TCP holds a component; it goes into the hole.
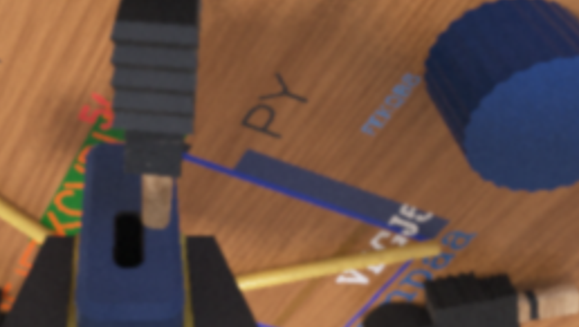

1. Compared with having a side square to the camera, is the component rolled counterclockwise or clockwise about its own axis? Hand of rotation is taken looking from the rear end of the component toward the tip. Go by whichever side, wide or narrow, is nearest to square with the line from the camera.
clockwise
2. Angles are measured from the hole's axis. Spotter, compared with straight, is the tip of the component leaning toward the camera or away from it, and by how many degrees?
Toward the camera, 3°
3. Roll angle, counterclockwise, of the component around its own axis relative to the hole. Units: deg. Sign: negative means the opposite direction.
-7
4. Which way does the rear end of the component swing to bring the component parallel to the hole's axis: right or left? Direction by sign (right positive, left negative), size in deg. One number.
0
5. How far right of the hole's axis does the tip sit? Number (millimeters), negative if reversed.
5
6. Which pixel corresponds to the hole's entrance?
(128, 238)
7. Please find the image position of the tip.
(157, 203)
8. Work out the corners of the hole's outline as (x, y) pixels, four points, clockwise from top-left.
(116, 212), (141, 212), (142, 266), (115, 266)
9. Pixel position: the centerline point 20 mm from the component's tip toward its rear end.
(160, 111)
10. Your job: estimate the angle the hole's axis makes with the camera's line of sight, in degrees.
38
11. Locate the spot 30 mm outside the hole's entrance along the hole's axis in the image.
(128, 108)
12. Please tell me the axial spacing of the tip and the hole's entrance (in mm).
8
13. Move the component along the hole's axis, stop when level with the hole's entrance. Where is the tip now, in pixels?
(156, 236)
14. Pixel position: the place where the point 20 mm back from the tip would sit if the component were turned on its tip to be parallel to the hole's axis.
(160, 115)
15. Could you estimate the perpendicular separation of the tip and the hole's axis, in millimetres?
5
